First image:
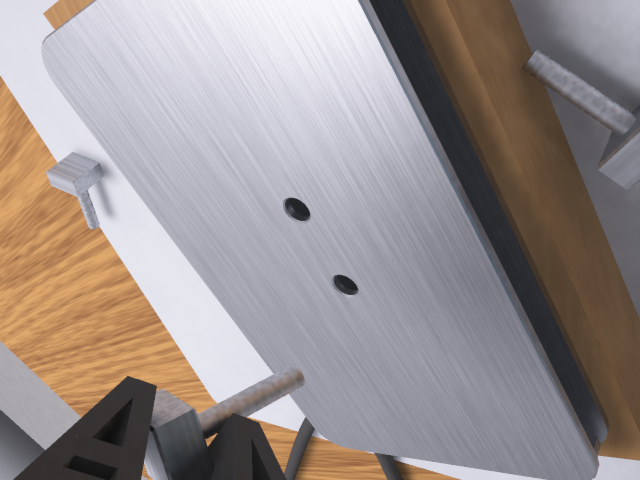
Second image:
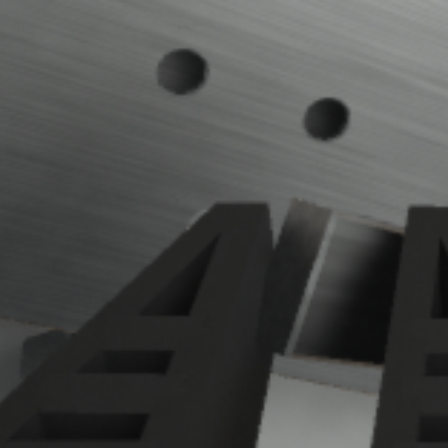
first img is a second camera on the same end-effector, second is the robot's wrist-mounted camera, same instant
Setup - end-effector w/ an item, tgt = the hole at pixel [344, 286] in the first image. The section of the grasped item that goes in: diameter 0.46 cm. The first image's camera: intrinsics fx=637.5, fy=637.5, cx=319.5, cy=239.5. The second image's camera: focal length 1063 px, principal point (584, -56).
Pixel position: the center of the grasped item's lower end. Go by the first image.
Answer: (297, 375)
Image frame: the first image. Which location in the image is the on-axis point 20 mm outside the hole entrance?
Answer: (302, 347)
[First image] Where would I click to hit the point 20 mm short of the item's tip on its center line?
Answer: (206, 424)
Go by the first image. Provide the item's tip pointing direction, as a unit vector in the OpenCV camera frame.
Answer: [0.79, -0.32, 0.53]
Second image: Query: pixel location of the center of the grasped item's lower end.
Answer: (204, 229)
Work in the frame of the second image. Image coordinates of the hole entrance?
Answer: (182, 73)
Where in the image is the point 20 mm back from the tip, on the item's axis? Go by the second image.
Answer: (303, 268)
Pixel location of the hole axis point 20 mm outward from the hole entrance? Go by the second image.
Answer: (194, 112)
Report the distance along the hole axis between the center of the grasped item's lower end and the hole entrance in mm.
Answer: 31.3 mm
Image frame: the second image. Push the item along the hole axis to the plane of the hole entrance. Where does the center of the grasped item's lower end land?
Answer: (183, 147)
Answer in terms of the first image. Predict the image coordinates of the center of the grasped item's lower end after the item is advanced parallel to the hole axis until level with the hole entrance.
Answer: (369, 268)
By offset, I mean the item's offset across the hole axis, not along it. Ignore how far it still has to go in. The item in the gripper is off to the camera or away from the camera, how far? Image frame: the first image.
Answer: To the camera, 10.8 mm.
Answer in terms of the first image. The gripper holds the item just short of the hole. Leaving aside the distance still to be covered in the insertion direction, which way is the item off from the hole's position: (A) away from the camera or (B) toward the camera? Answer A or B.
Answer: B
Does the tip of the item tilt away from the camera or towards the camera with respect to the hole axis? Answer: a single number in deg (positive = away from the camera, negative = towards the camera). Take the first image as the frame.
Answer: 1
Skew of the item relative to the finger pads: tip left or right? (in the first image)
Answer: right
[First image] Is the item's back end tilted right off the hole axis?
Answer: no
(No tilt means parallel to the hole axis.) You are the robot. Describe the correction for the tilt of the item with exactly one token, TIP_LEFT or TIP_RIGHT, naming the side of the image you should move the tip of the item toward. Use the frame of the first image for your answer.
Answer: TIP_LEFT
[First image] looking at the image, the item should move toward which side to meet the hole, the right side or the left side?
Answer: the left side
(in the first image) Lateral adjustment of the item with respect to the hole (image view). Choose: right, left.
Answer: Left
